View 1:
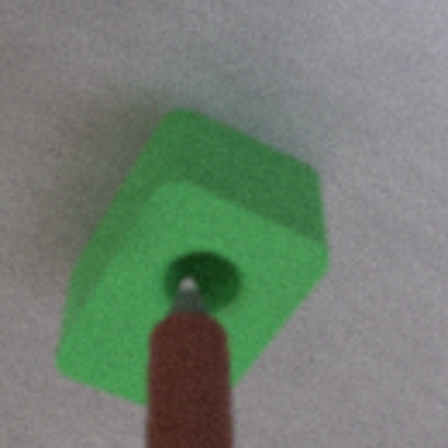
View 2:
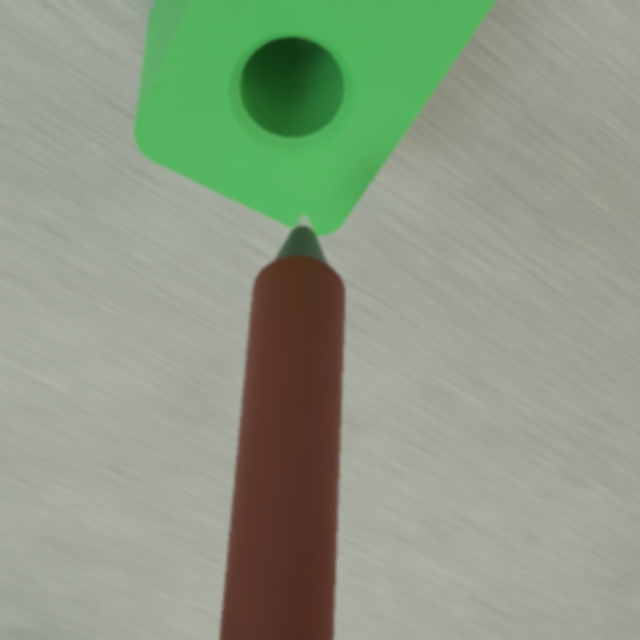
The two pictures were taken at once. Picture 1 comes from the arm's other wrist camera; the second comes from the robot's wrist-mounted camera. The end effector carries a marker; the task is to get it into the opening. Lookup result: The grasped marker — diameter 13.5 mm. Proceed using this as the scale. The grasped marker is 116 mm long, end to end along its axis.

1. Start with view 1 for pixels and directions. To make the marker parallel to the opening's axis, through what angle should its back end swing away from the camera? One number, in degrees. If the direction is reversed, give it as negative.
0
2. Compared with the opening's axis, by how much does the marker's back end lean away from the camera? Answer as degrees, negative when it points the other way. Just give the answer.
0
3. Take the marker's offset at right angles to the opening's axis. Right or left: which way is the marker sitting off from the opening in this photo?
left
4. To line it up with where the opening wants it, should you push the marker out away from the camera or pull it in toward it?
Push out
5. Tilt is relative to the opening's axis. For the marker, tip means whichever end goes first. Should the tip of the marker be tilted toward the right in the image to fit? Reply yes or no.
yes
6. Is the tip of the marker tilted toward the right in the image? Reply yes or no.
no
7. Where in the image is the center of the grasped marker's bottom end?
(188, 282)
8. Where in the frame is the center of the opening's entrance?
(201, 288)
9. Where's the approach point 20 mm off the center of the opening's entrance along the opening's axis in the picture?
(199, 355)
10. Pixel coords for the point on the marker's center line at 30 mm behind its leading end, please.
(189, 396)
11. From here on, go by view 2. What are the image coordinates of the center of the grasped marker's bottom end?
(303, 219)
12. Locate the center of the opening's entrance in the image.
(291, 95)
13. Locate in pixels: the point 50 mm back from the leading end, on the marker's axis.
(287, 470)
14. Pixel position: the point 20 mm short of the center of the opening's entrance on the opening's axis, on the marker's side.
(290, 181)
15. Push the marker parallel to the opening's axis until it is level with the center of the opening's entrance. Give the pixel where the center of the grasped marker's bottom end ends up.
(304, 164)
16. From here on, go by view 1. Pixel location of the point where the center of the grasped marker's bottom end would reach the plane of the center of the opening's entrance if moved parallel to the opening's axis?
(190, 240)
